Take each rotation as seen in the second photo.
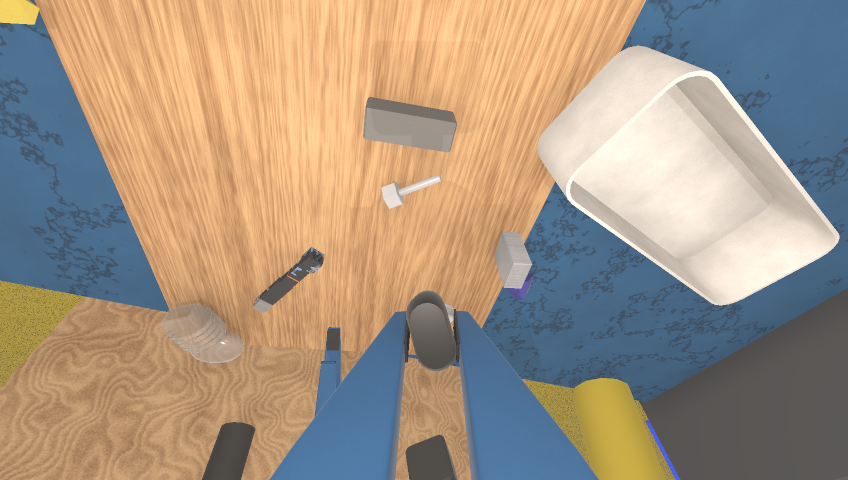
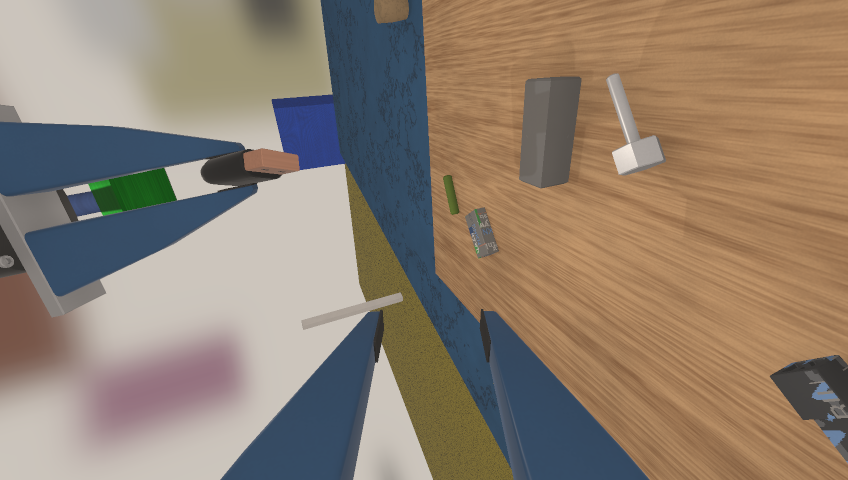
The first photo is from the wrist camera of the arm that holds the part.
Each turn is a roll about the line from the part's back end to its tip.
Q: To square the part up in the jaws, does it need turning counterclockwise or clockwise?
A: counterclockwise
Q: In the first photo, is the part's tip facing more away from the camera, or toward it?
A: away
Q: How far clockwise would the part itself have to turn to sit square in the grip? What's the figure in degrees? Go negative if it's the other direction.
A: -15
